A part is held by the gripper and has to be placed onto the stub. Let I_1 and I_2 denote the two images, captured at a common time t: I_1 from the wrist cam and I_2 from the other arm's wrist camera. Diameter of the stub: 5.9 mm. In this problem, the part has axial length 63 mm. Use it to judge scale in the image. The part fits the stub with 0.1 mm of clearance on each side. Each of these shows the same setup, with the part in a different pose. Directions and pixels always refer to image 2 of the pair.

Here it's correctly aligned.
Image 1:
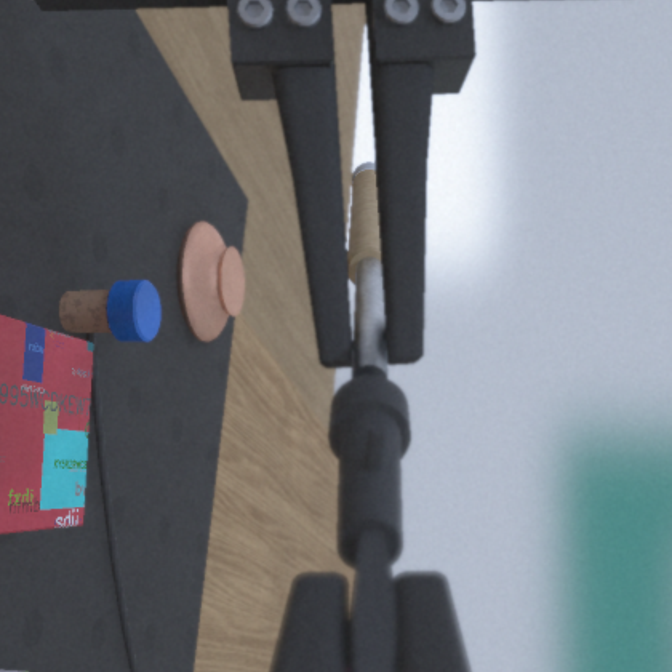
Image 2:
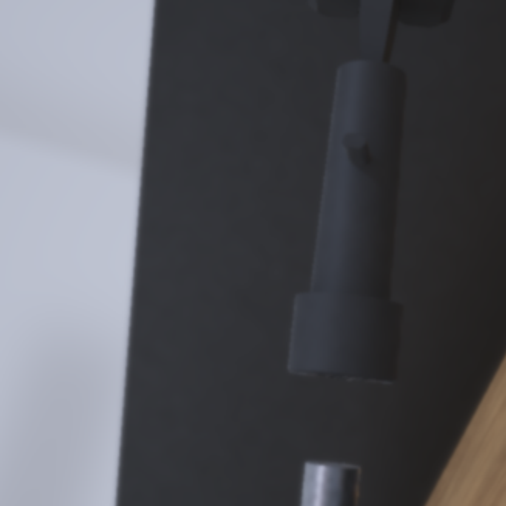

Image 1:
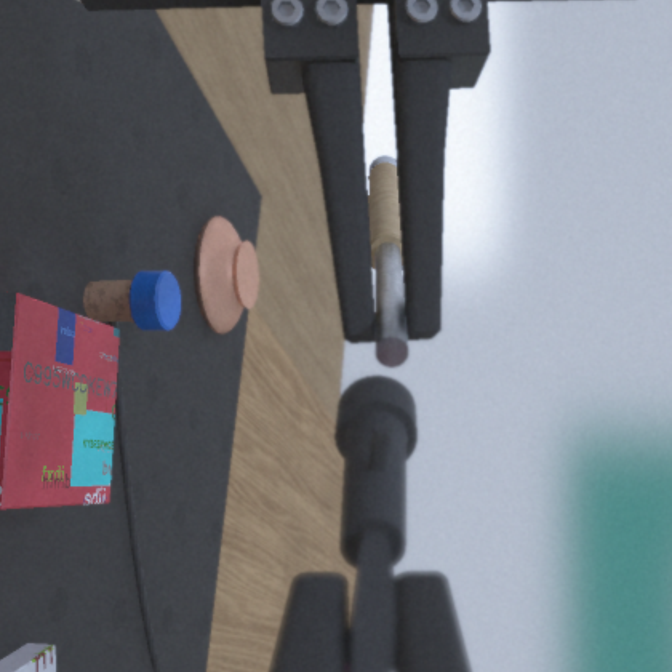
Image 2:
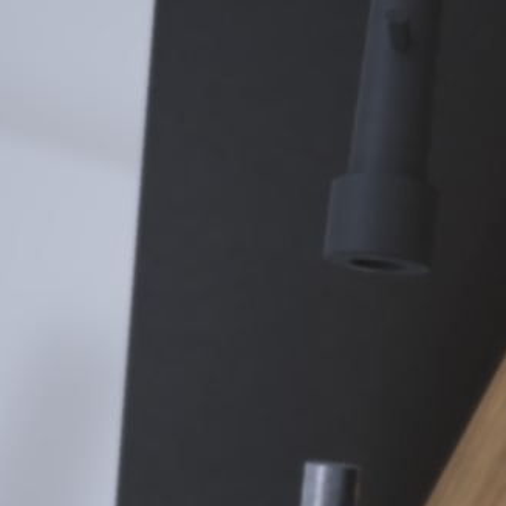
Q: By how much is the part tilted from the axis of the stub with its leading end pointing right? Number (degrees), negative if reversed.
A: -0.8
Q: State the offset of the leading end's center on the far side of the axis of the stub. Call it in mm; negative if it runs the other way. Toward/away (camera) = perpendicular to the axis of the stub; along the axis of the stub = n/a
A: -0.5
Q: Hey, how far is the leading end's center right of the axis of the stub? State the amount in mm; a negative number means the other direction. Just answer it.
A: +2.6
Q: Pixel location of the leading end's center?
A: (377, 264)

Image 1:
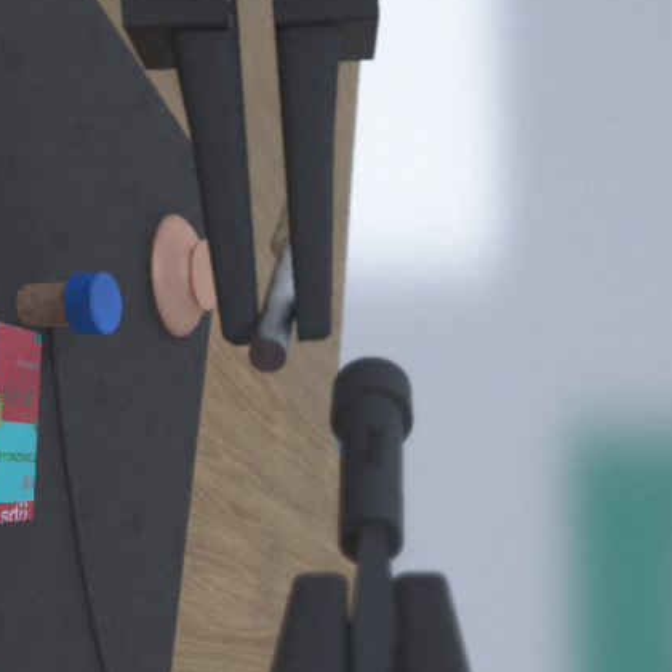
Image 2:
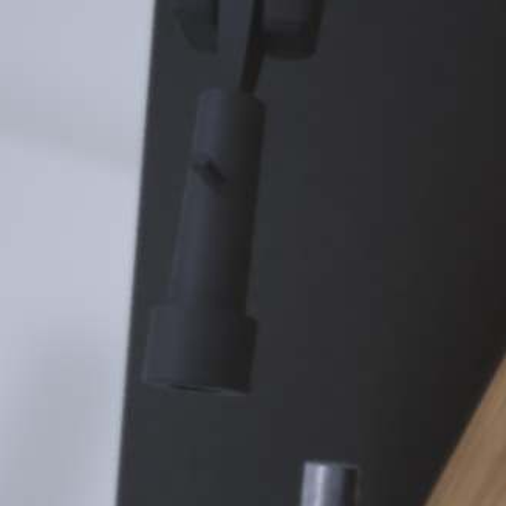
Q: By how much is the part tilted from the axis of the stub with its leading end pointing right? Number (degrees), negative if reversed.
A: -0.9
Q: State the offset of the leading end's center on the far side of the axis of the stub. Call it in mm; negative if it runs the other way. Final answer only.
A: +4.3
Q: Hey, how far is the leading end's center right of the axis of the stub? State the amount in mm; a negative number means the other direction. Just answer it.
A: -15.6
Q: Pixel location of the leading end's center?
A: (196, 389)

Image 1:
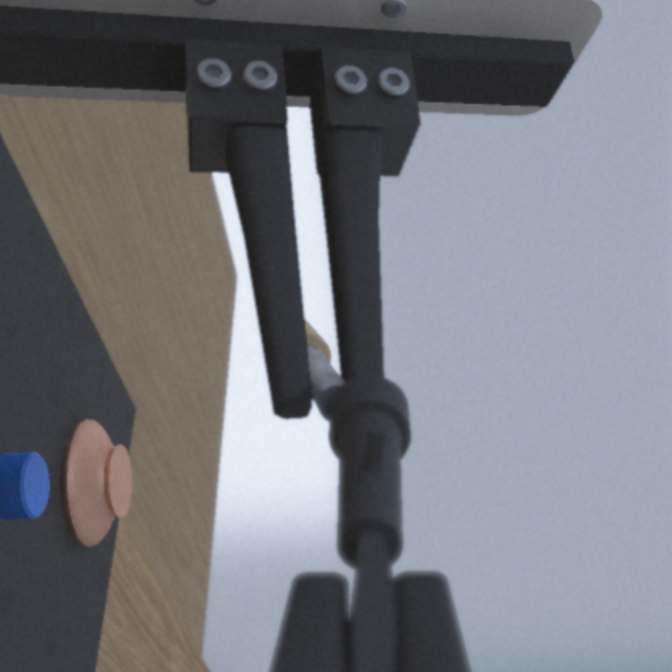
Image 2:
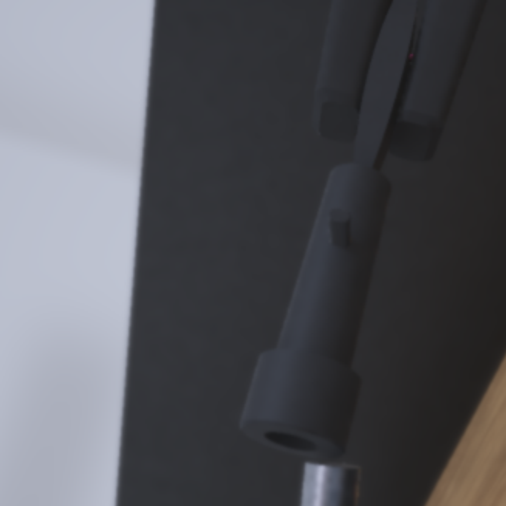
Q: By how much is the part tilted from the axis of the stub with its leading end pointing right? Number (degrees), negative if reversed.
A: -8.3
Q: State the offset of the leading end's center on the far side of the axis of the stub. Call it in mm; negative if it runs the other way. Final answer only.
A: +0.6
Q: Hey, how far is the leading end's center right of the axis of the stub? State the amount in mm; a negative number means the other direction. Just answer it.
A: -4.7
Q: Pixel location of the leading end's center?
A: (291, 441)

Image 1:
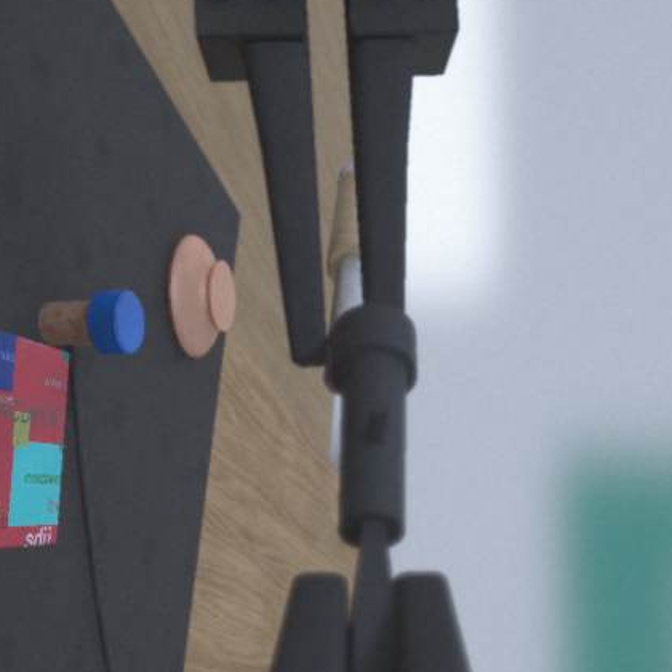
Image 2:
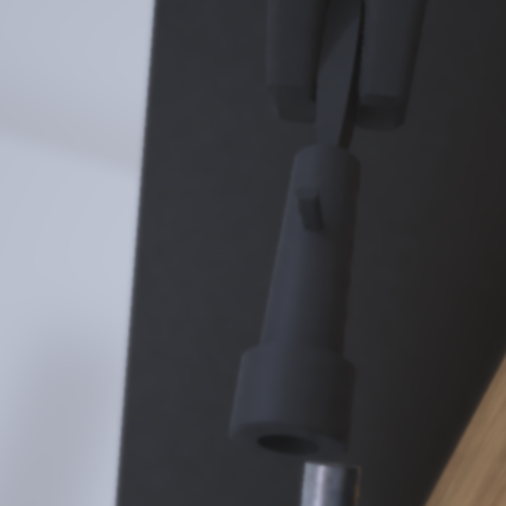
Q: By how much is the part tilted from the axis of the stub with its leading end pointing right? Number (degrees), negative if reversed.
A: -1.5
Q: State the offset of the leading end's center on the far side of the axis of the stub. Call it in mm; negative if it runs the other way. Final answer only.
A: -7.6
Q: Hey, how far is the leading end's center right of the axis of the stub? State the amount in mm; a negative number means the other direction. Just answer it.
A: -4.8
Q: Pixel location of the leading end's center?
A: (288, 445)
